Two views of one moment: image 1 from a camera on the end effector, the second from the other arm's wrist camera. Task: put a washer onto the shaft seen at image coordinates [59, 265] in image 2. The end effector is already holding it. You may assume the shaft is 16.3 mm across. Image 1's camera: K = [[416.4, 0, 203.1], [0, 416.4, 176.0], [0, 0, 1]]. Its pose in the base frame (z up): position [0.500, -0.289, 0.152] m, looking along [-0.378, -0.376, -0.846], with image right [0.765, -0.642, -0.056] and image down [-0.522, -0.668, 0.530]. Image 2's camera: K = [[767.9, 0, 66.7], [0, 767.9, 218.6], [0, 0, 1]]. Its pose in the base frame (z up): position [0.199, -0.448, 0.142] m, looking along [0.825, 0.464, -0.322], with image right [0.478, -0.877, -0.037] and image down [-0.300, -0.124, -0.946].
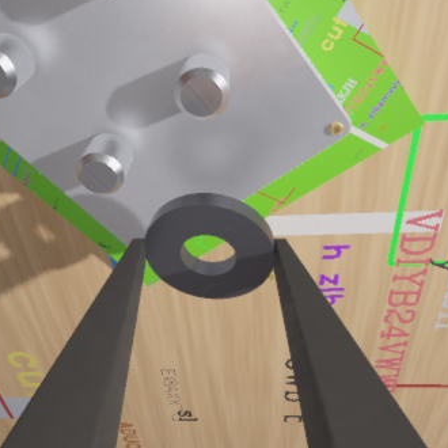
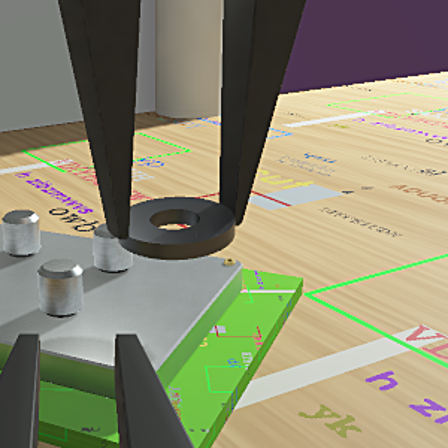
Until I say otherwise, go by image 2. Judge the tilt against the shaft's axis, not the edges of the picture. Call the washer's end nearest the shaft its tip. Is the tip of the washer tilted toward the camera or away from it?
away
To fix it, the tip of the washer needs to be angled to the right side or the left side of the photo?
It needs to be angled to the left side.
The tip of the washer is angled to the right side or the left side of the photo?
It is angled to the right side.
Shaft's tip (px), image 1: (98,177)
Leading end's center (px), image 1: (210,242)
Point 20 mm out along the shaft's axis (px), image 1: (79,213)
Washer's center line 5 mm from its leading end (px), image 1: (208,253)
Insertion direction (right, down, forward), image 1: [0.06, -0.53, 0.85]
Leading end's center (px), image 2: (175,234)
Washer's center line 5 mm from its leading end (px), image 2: (174,221)
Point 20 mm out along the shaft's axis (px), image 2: (57,212)
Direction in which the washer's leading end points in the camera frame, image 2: [0.09, 0.92, 0.39]
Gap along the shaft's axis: 11.0 mm
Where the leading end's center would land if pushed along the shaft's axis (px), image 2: (175,263)
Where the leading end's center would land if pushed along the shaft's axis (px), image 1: (211,221)
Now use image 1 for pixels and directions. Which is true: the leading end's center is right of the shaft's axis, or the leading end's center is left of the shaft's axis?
Right
